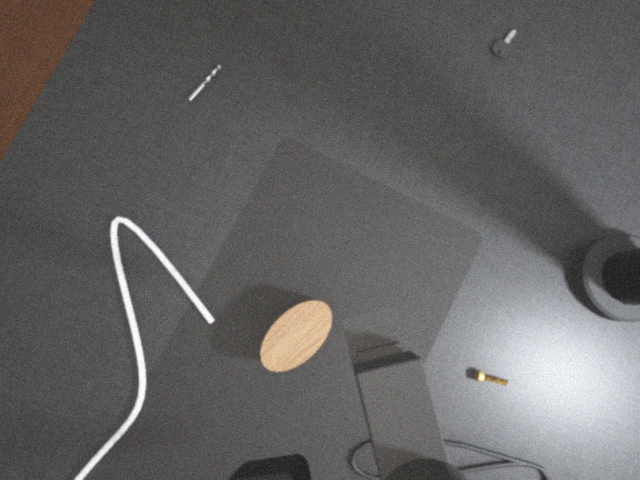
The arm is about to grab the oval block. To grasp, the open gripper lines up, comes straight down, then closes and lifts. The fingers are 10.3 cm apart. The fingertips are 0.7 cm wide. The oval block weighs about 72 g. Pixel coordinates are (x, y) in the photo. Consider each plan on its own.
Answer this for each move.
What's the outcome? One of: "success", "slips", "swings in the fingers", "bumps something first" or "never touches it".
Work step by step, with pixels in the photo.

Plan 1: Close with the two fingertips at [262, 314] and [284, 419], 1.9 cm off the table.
Way in: clear.
The fingers overlap it by 2.1 cm from their tips.
They meet a corner or a slope.
That's too steep for friction to hold.
Answer: slips

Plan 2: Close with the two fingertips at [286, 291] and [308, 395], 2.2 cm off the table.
Way in: clear.
The fingers overlap it by 1.7 cm from their tips.
Width at the pads: 5.3 cm
Once gripped, the pads press on it about 15° from head-on.
Weight: about 72 g
Center of mass: [297, 333], 0.2 cm horizontally from the middle of where it's gripped
The pads can hold that.
Answer: success

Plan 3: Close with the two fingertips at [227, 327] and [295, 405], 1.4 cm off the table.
Way in: clear.
Between the pads: nothing. They close 0.5 cm to the side of it.
Answer: never touches it

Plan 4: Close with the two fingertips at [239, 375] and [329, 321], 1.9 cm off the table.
Way in: a finger hits the oval block at [328, 319].
Answer: bumps something first

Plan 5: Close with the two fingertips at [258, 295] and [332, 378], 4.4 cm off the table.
Way in: clear.
Between the pads: nothing. They close 0.4 cm short of it.
Answer: never touches it

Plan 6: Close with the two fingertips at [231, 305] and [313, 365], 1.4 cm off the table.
Way in: clear.
The fingers overlap it by 2.6 cm from their tips.
Width at the pads: 4.4 cm
Once gripped, the pads press on it about 15° from head-on.
Weight: about 72 g
Center of mass: [297, 333], 1.7 cm horizontally from the middle of where it's gripped
The pads can hold that.
Answer: success

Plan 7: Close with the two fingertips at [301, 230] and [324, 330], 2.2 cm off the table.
Way in: a finger hits the oval block at [327, 332].
Answer: bumps something first
